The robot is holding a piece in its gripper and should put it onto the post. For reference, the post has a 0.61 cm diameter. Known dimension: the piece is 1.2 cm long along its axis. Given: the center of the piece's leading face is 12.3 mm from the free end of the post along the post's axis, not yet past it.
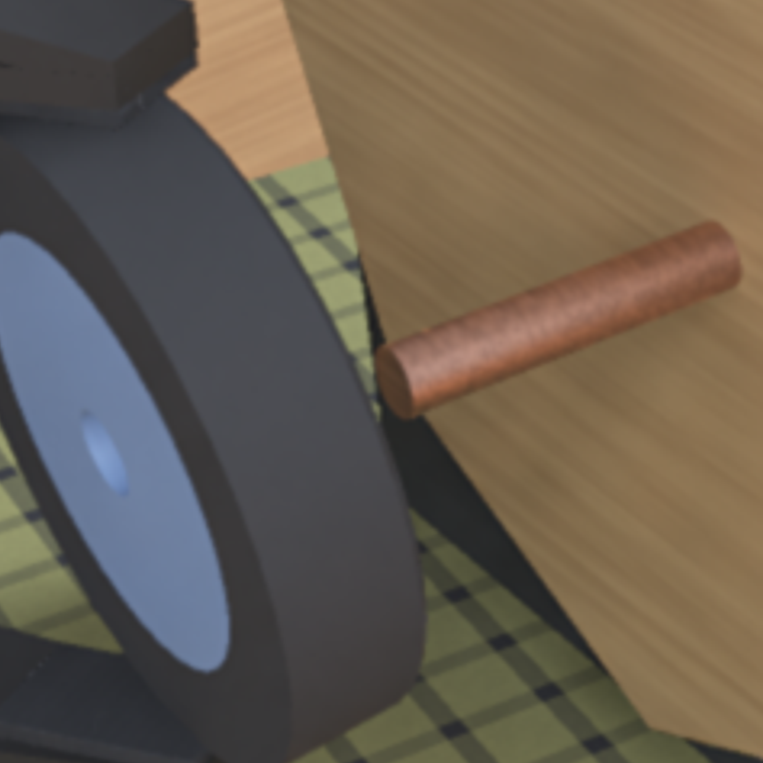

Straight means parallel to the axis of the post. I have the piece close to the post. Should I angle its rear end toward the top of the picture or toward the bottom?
Top
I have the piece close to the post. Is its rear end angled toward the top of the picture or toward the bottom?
Bottom
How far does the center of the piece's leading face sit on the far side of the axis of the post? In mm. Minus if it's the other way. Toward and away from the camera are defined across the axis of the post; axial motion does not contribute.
-2
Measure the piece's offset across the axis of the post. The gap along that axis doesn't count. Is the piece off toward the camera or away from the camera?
toward the camera
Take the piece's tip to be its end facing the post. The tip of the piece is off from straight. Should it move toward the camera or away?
away
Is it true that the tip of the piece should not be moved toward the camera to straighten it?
Yes
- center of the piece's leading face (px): [242, 385]
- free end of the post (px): [394, 382]
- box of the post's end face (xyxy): [374, 346, 413, 419]
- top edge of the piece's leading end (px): [89, 69]
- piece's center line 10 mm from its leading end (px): [125, 443]
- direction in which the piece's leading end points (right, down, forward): [0.79, -0.39, 0.48]
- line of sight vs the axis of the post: 68°
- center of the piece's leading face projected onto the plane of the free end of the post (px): [384, 331]
